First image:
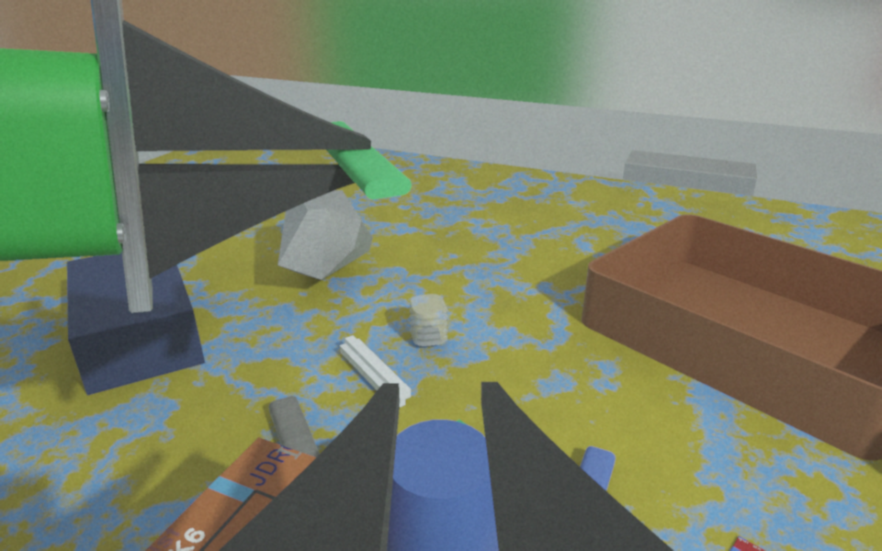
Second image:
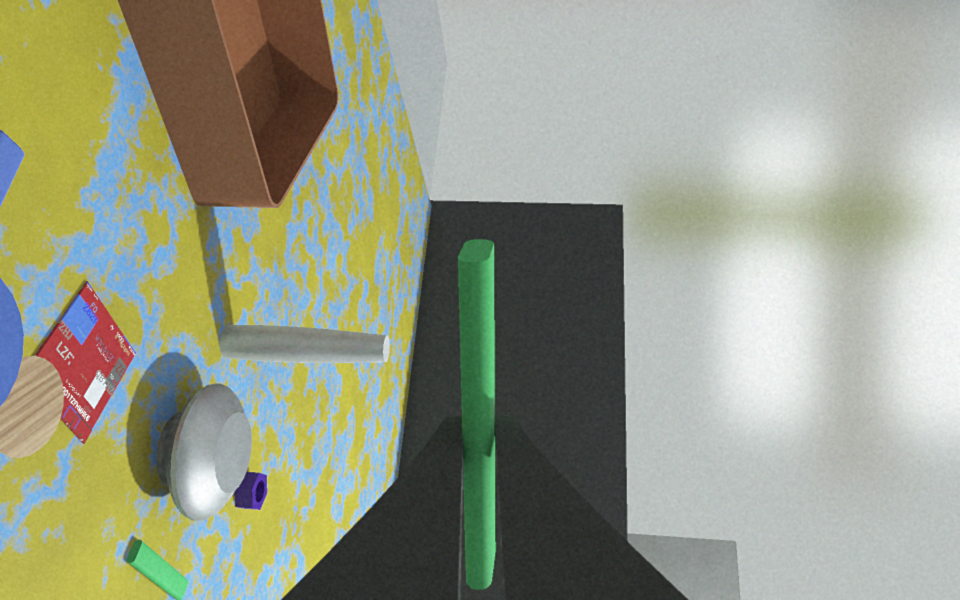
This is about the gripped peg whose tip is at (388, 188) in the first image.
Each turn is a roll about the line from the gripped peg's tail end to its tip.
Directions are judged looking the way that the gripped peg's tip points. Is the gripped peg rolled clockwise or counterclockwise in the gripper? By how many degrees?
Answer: clockwise, 7 degrees

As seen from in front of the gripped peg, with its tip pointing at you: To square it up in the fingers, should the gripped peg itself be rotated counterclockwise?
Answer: no

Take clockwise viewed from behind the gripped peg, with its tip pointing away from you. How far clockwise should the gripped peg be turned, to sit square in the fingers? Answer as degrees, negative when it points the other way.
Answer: -7
